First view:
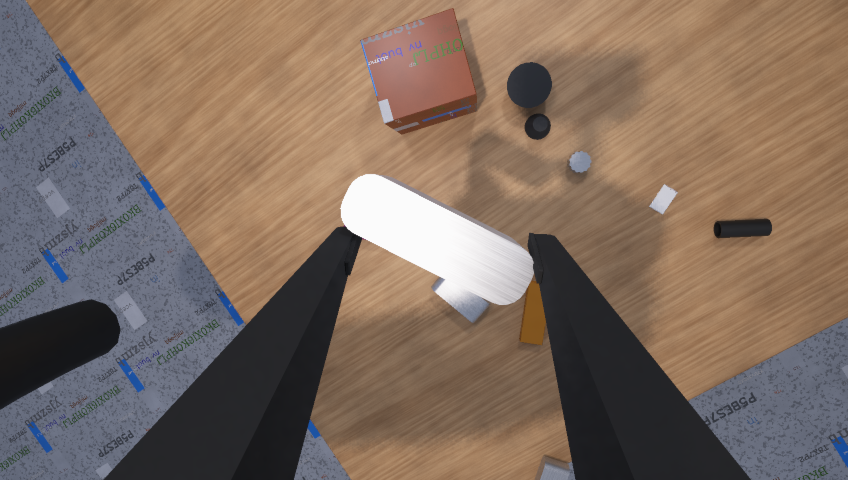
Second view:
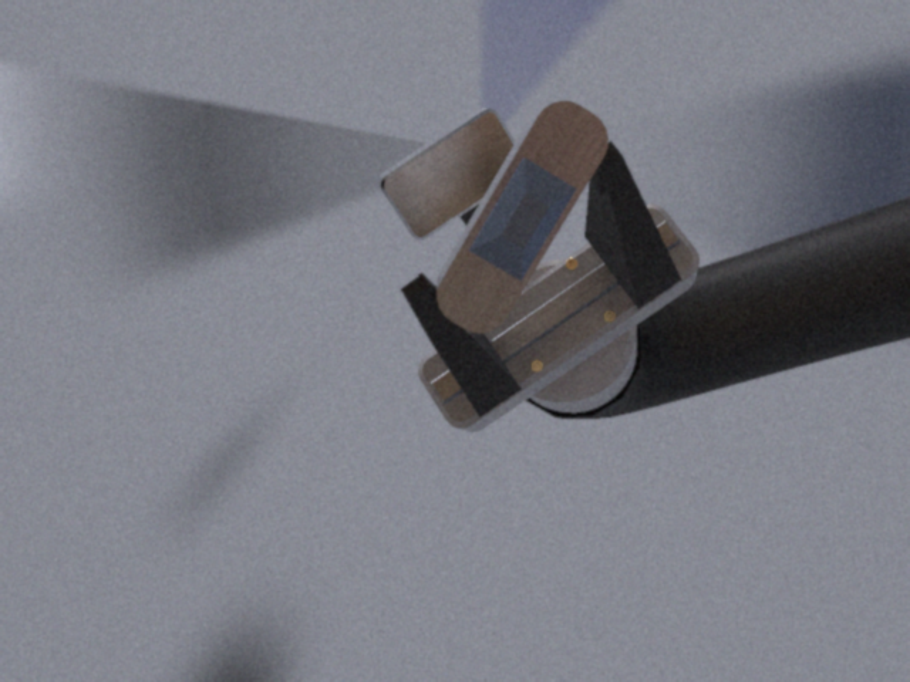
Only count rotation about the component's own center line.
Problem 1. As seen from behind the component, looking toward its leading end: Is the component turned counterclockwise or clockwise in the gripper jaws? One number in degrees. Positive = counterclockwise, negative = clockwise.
-25

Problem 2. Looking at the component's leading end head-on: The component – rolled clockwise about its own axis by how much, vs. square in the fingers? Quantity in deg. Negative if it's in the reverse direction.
-25

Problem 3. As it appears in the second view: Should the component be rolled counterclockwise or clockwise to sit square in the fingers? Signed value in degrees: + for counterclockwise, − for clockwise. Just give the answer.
-25

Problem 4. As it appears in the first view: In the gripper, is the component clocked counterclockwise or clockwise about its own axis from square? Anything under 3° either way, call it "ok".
clockwise
